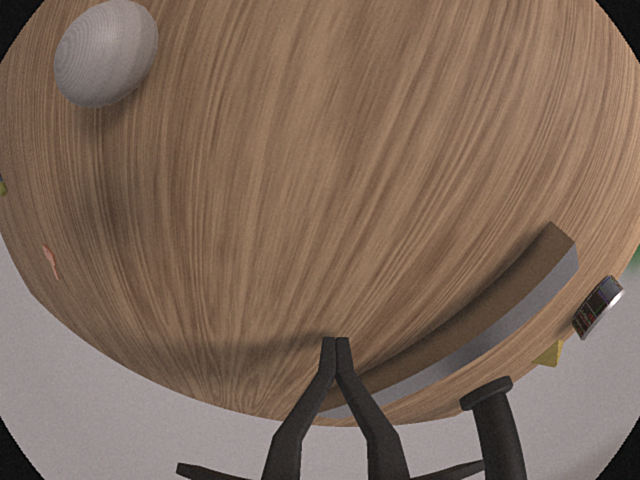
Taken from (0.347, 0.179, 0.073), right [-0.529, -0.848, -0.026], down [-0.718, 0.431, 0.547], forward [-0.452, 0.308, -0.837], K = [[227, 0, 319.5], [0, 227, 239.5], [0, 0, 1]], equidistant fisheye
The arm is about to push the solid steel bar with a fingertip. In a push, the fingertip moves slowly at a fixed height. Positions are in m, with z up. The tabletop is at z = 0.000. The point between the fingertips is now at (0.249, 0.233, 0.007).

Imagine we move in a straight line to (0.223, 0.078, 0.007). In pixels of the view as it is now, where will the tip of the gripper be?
(566, 254)

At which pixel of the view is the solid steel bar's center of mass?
(424, 364)

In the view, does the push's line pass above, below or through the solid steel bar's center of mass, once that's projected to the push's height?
Above it

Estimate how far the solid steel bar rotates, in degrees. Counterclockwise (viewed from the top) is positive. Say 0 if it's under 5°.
-14
